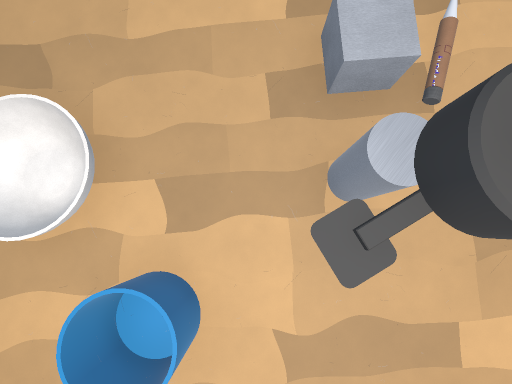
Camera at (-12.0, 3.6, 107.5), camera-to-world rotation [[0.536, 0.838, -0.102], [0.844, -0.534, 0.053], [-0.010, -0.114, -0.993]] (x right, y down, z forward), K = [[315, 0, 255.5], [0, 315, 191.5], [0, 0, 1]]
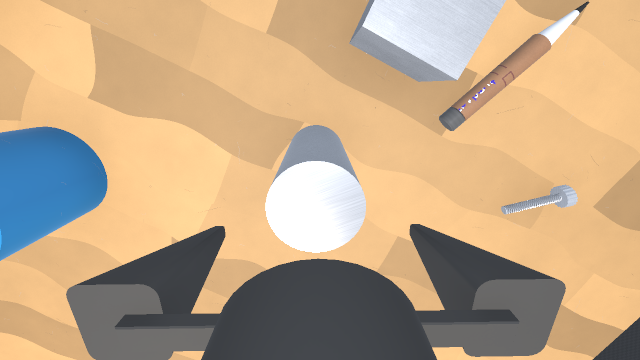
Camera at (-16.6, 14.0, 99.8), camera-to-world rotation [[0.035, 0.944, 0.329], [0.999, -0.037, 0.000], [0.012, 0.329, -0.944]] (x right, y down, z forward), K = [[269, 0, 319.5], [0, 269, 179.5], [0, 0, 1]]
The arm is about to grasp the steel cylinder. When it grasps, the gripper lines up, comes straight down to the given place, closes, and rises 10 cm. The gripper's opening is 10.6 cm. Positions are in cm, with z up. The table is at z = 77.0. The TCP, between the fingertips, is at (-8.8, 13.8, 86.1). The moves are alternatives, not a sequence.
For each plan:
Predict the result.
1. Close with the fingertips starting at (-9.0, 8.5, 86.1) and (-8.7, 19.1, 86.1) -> It slips out as the fingers close.
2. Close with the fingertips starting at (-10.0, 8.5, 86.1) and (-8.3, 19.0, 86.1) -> It slips out as the fingers close.
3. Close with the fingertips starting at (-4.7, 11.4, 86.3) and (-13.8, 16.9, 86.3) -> It slips out of the fingers as they lift.
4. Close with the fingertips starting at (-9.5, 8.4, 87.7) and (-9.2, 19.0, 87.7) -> It slips out as the fingers close.
